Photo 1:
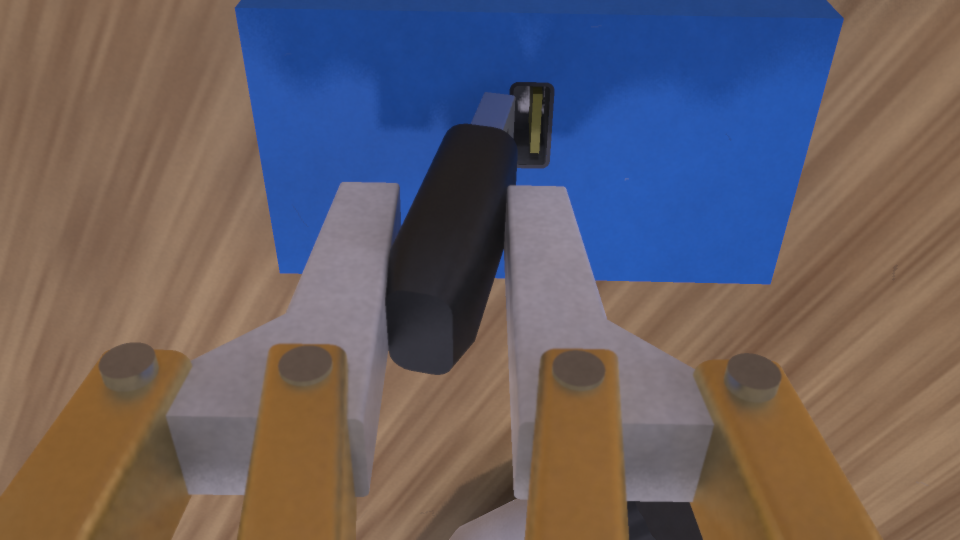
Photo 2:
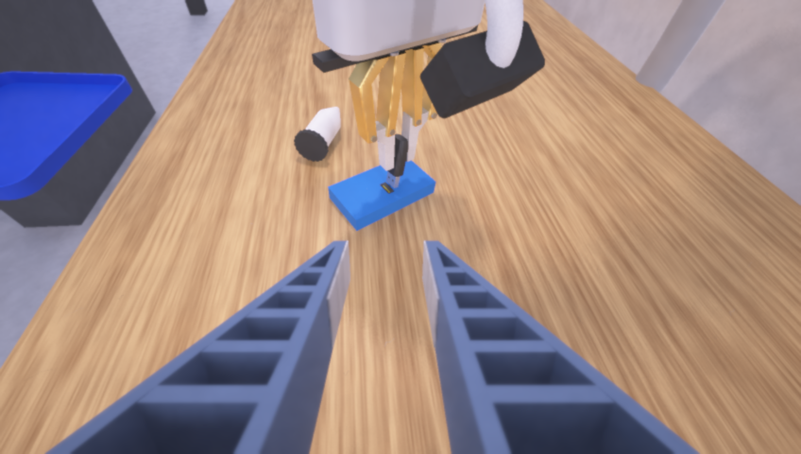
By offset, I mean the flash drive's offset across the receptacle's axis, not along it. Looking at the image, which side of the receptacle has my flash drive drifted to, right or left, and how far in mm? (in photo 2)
Right, 4.0 mm

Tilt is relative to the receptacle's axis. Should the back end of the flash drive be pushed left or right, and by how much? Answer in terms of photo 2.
Left, 6°

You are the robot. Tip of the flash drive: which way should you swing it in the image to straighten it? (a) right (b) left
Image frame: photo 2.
a

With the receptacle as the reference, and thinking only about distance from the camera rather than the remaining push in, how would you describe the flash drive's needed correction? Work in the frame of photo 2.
Closer to the camera

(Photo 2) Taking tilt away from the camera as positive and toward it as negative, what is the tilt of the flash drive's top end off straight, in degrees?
+11°

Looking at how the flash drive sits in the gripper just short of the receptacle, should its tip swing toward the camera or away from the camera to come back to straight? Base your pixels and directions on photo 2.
Its tip should swing 11° away from the camera.
